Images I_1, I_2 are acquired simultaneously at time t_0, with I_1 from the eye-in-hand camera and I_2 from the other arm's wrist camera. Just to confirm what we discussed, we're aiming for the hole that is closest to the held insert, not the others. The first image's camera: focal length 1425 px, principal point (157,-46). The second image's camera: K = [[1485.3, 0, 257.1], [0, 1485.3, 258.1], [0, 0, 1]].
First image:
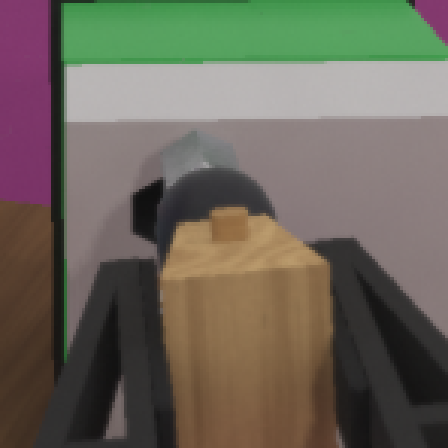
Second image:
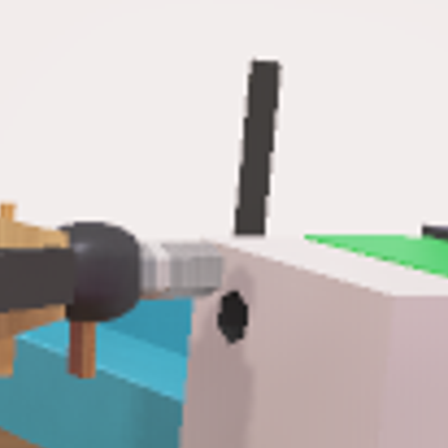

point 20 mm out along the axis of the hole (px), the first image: (179,284)

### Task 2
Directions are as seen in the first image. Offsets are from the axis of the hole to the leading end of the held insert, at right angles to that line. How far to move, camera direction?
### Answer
8.4 mm away from the camera.

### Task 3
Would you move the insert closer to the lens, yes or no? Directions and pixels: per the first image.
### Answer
No
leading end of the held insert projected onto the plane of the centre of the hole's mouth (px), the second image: (247,268)

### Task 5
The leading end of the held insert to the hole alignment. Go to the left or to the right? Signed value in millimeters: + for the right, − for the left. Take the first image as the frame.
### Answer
-4.7

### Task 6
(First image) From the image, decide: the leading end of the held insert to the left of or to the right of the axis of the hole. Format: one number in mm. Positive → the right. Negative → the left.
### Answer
4.7
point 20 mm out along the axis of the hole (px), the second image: (134,320)
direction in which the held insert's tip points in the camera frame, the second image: [0.81, -0.02, 0.59]
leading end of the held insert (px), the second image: (209,269)
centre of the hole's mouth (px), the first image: (167,212)

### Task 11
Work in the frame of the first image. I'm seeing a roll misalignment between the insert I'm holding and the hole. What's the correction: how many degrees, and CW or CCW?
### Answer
4.8° CW

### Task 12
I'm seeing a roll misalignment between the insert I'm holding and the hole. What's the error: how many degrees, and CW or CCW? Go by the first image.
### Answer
4.8° CCW
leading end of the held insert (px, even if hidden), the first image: (197,165)
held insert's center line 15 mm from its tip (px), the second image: (133,271)
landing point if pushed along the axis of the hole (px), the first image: (192,142)
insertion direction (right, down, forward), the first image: [-0.06, -0.22, 0.97]
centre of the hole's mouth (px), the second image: (232,317)
